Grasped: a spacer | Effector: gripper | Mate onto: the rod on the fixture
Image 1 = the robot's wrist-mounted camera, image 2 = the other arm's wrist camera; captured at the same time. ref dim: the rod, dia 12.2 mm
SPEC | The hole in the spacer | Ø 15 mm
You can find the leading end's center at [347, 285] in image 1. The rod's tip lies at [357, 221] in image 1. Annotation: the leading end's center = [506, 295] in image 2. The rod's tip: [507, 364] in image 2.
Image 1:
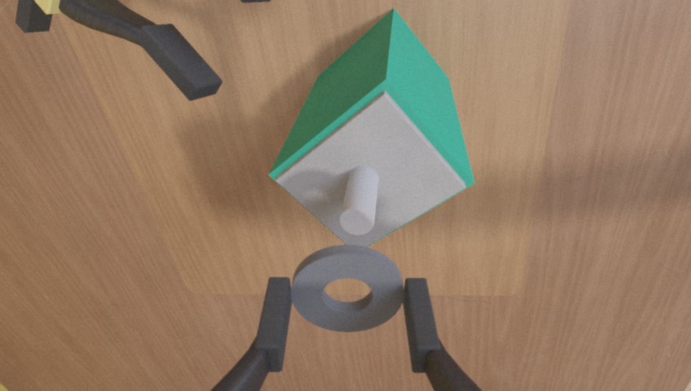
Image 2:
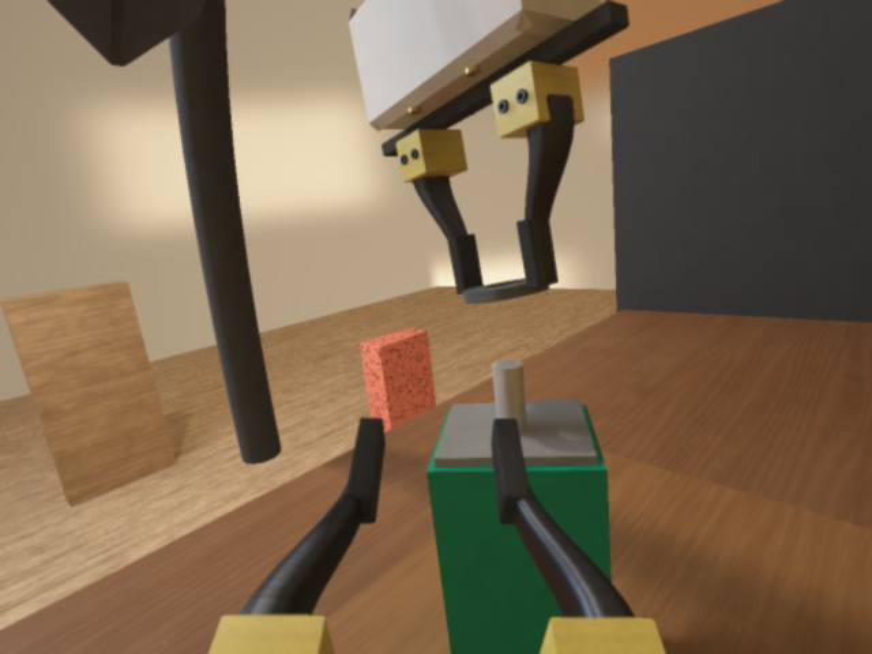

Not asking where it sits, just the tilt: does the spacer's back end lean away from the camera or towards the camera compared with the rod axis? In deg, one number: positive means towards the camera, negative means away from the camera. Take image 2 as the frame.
-4
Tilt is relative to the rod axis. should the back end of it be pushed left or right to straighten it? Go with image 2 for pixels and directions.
right
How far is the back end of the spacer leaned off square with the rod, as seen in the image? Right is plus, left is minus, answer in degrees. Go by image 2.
-5°
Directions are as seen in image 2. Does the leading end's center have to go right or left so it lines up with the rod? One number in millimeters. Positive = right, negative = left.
-2.0
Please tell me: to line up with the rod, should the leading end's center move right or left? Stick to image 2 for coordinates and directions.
Left
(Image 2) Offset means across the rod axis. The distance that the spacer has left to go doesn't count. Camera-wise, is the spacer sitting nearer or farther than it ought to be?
farther
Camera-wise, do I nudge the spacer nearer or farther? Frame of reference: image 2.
nearer
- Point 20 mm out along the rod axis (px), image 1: [351, 261]
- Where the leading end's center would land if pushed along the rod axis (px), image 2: [512, 362]
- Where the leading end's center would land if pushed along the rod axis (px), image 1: [356, 227]
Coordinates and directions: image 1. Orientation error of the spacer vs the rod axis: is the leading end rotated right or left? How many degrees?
6° left
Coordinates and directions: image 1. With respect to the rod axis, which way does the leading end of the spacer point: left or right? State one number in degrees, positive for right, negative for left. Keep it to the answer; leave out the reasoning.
-6
